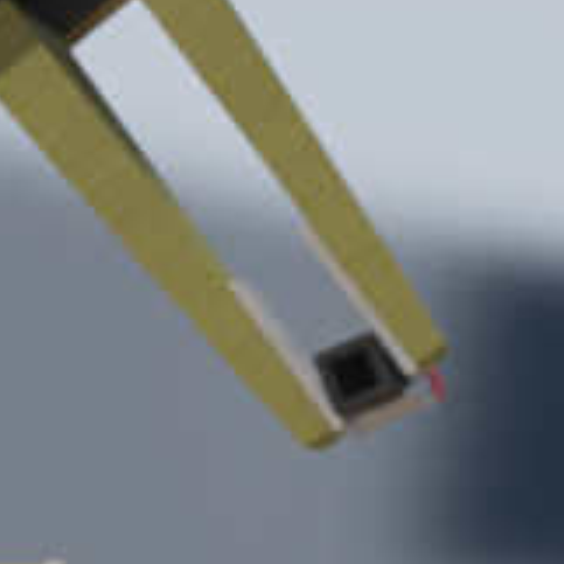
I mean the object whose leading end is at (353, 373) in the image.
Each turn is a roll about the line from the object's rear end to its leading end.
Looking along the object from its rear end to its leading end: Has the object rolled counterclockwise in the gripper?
Yes
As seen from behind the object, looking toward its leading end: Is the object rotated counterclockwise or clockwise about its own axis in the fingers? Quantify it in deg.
15° counterclockwise
